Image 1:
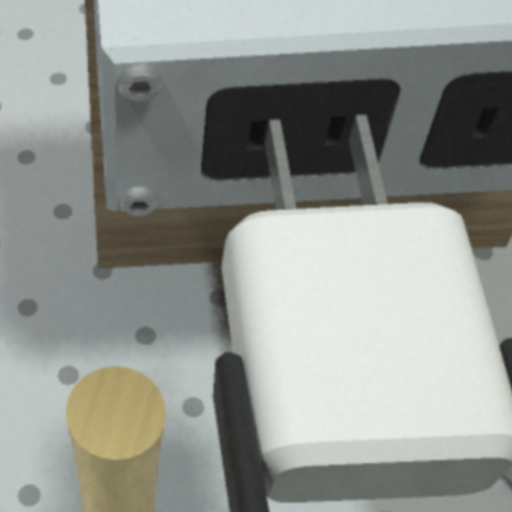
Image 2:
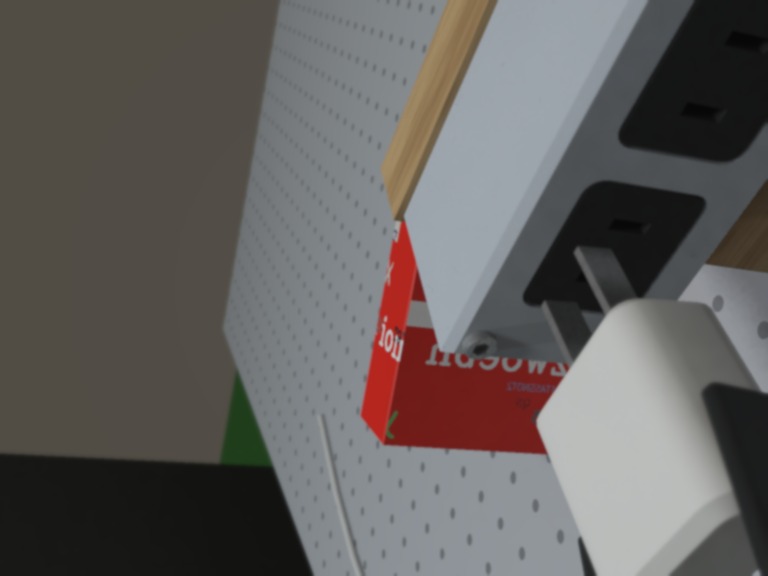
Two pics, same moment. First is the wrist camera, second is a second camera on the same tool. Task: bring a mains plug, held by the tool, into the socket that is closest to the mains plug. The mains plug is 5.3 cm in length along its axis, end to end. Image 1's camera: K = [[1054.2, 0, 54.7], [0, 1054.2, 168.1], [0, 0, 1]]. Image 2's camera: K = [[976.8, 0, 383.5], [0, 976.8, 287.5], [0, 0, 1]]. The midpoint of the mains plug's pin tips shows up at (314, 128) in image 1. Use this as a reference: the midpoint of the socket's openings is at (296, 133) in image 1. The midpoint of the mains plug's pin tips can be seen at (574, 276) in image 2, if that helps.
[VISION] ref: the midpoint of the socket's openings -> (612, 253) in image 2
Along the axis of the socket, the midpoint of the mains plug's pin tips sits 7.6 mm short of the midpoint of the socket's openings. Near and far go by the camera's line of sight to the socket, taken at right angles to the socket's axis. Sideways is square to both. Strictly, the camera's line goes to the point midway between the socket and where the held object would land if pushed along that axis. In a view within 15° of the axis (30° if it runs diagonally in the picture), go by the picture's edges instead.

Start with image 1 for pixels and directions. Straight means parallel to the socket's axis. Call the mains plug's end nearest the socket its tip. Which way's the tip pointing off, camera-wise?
Toward the camera.
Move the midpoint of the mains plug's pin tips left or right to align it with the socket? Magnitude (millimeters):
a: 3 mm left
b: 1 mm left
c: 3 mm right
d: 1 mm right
a
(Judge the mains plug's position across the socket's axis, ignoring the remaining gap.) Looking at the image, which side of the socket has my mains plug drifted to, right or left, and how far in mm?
Right, 3 mm
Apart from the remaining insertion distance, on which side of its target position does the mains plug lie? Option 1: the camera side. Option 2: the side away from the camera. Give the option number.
1
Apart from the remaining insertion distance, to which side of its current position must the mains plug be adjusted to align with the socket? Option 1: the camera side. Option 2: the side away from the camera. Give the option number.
2
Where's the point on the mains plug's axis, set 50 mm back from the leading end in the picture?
(381, 453)
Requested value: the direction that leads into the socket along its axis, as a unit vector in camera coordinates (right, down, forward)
[-0.03, -0.79, 0.61]
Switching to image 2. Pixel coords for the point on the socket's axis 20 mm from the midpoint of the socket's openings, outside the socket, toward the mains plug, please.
(652, 338)
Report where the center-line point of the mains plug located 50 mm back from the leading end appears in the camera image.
(707, 544)
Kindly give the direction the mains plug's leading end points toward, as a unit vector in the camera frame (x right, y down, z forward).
[-0.22, -0.72, 0.66]
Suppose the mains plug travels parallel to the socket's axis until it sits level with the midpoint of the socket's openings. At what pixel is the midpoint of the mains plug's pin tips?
(561, 245)
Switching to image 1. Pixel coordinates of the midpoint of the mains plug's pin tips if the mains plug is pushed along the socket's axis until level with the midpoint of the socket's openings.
(305, 90)
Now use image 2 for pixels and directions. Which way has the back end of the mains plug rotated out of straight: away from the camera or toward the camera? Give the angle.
Away from the camera, 3°
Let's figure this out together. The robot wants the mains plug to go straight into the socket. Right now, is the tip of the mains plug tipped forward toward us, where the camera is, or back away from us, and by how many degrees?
Forward toward us, 3 degrees.
